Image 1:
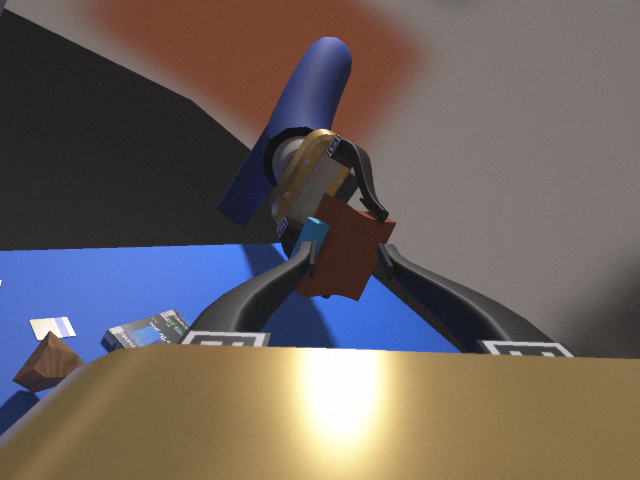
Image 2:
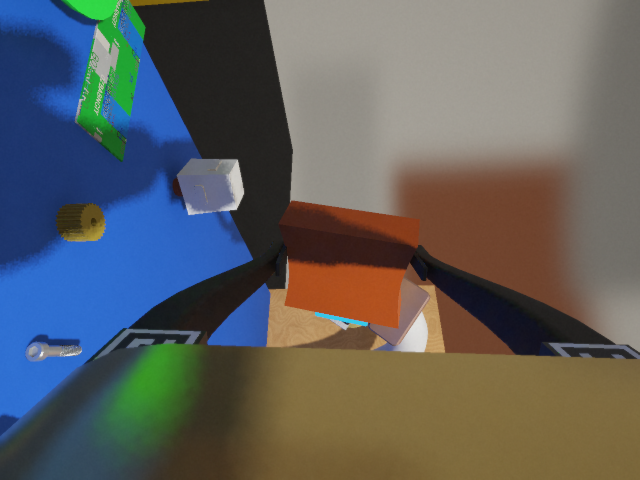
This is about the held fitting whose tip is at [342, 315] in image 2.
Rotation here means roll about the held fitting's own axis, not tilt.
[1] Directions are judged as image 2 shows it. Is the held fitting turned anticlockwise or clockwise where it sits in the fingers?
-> clockwise
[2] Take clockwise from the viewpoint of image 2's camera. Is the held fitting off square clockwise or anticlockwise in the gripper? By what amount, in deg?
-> 12 degrees clockwise
